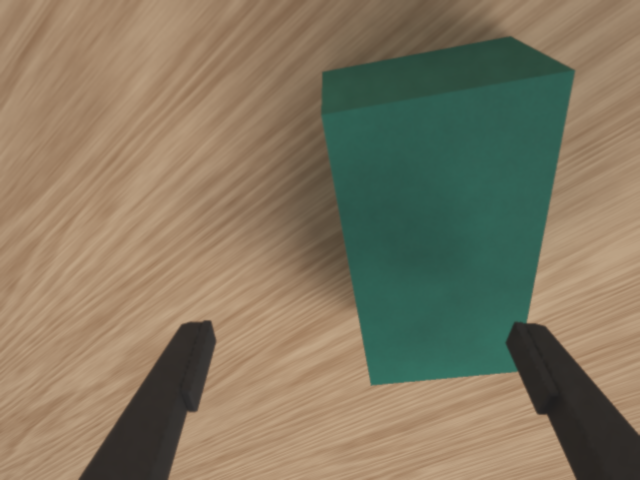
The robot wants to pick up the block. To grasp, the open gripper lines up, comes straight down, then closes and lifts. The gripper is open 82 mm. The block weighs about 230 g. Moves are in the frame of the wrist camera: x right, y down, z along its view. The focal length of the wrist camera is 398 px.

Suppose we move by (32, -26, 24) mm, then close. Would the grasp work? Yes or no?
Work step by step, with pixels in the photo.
Open fingertips: (326, 237) and (568, 237)
Their height above the table: 23 mm
Way in: clear.
The fingers overlap it by 16 mm from their tips.
Width at the pads: 58 mm
Once gripped, the pads press on it about 10° from head-on.
Weight: about 230 g
Center of mass: (430, 237), 3 mm horizontally from the middle of where it's gripped
The pads can hold that.
Answer: Yes
